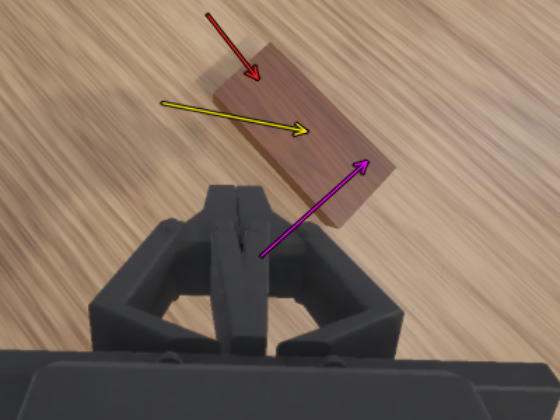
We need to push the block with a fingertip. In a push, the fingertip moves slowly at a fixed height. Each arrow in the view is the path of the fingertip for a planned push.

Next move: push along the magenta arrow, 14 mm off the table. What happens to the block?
It slides, and turns counterclockwise by about 45° (seen from above).
